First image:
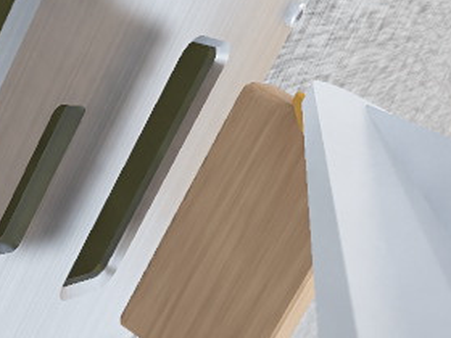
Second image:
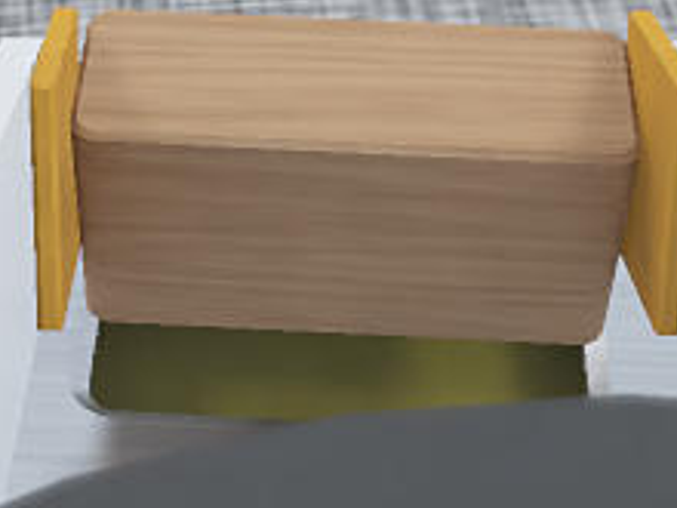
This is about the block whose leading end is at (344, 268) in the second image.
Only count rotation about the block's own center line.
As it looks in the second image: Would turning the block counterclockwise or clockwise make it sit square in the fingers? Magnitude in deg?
Counterclockwise, 3°
